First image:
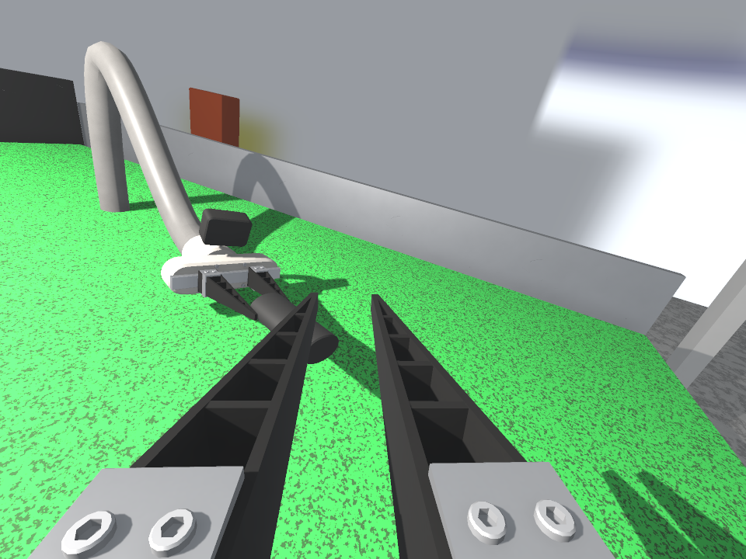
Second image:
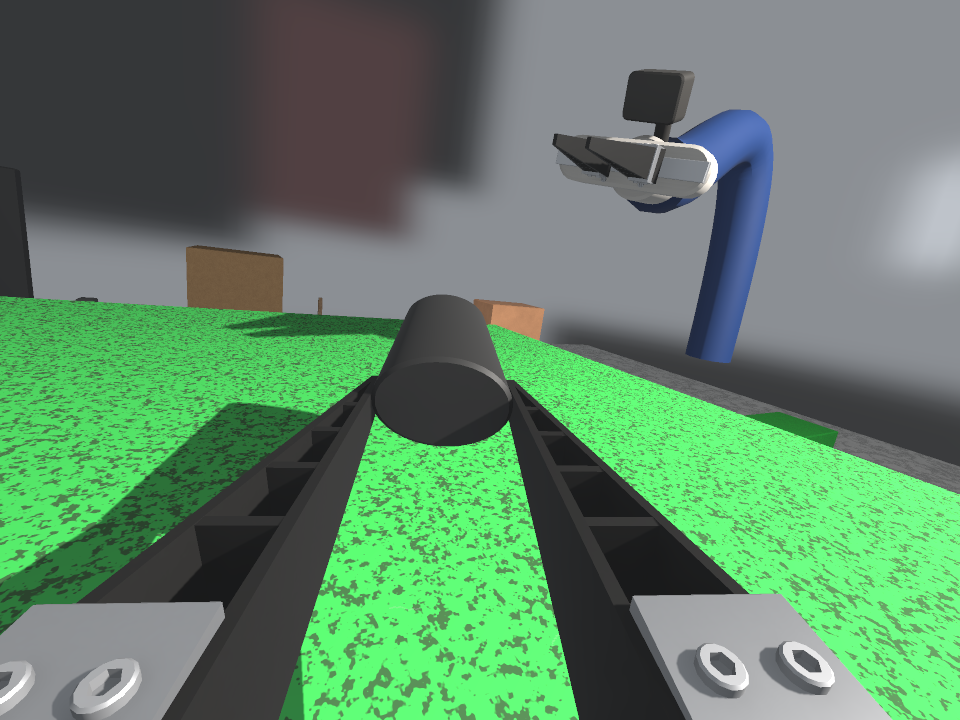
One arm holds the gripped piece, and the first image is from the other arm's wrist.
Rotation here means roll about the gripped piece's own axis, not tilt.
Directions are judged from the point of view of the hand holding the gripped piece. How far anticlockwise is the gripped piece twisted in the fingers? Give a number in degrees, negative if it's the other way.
-4

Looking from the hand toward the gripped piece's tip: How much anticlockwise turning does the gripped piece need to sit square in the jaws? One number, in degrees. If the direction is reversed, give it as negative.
4

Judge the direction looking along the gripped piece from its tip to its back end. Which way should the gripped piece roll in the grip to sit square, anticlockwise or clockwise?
clockwise

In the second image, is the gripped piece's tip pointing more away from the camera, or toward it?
away
